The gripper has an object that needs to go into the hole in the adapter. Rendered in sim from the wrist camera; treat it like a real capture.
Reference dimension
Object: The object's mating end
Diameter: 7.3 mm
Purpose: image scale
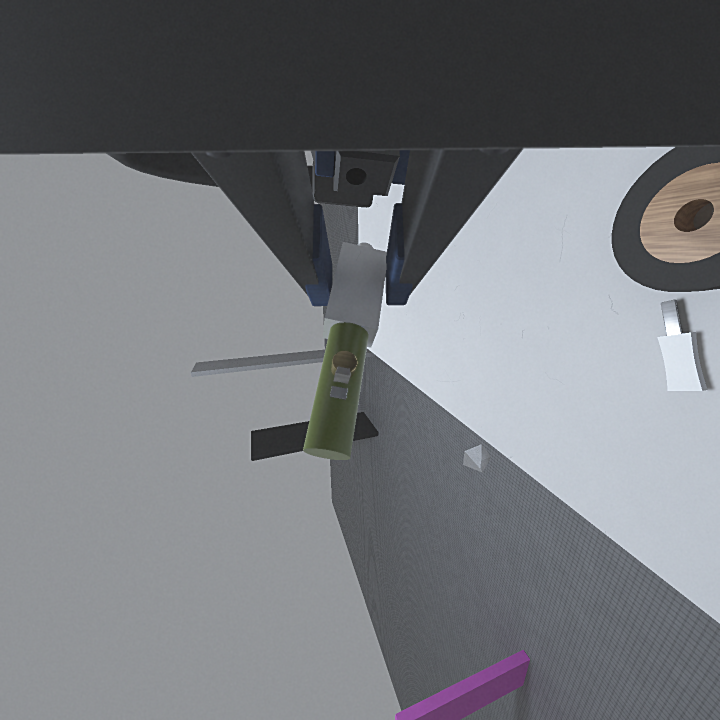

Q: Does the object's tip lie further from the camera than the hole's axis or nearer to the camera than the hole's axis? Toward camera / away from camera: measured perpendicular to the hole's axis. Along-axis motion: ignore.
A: Further
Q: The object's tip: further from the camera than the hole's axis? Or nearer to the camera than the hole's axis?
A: Further
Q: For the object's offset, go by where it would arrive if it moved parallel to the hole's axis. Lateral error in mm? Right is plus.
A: 3.0 mm
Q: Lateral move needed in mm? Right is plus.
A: -3.0 mm
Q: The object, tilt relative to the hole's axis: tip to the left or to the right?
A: Right
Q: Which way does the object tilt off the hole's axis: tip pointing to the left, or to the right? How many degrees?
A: Right, 8 degrees
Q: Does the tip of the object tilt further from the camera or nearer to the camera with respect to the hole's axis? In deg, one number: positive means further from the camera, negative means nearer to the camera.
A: 15
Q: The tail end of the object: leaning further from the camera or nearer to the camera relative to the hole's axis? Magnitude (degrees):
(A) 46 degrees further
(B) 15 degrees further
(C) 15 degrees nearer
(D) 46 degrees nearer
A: C
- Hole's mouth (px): x=356, y=176
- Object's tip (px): x=364, y=249
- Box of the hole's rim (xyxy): [345, 167, 366, 185]
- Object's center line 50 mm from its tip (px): x=344, y=358
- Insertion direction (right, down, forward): [-0.01, -0.97, 0.24]
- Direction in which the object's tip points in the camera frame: [0.14, -0.87, 0.47]
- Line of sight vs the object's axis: 42 degrees
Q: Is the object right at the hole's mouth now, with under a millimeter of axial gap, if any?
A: No
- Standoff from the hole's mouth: 2.81 cm
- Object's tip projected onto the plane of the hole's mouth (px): x=363, y=190
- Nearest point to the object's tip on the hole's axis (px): x=356, y=238
